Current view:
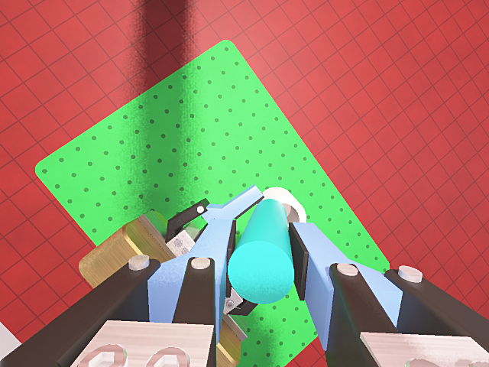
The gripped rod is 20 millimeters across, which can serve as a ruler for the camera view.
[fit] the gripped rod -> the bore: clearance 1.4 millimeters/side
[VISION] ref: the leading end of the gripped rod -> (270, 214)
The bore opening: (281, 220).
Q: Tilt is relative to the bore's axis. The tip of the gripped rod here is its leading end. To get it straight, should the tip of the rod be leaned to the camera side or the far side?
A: Lean it 3° to the camera side.

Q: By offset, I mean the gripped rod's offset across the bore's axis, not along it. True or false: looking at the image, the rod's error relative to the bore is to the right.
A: False

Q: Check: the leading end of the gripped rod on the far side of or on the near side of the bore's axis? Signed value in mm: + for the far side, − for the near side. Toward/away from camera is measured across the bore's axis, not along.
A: -7.1

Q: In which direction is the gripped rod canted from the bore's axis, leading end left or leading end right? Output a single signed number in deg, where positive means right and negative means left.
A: 5
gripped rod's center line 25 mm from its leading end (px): (267, 226)
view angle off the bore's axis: 18°
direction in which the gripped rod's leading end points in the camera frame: [0.16, -0.11, 0.98]
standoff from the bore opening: 4.6 mm
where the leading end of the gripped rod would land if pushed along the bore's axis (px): (269, 212)
